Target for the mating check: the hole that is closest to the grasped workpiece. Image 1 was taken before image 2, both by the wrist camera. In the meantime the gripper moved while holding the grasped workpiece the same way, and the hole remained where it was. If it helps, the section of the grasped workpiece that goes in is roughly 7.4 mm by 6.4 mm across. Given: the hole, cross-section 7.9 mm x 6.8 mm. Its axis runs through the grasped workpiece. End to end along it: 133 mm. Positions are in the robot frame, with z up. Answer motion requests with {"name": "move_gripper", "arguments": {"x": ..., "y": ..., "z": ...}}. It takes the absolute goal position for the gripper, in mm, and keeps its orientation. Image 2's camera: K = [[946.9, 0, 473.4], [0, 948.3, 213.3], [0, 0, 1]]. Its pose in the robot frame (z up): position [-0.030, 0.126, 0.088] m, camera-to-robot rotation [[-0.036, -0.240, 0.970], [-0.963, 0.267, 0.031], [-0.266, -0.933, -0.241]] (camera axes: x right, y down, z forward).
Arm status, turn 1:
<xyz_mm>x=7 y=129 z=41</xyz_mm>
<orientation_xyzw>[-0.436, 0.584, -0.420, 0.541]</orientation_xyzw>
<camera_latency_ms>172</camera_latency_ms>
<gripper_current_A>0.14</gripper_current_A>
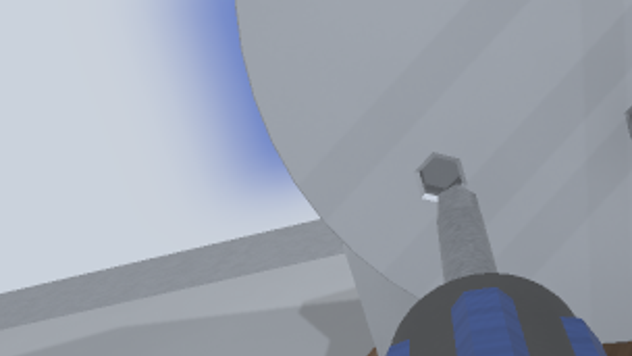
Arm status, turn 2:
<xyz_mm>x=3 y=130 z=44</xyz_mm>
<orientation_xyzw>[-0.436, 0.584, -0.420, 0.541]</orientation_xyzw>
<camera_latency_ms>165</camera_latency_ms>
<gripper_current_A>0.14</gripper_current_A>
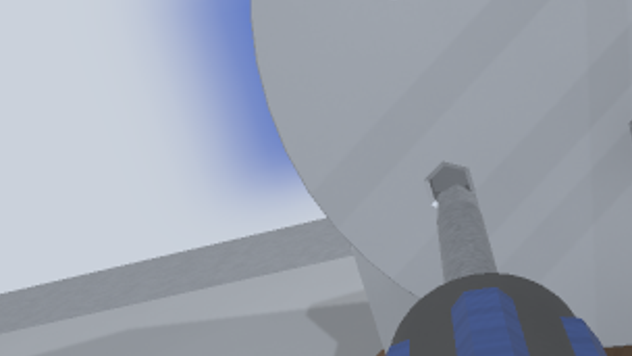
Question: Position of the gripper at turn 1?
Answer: x=7 y=129 z=41
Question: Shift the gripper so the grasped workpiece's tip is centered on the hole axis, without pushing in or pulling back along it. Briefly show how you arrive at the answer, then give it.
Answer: Now at x=3 y=130 z=44
Move by x=0 y=1 z=0
x: 3 + 0 = 3
y: 130 + 1 = 131
z: 44 + 0 = 44
Answer: {"name": "move_gripper", "arguments": {"x": 3, "y": 131, "z": 44}}
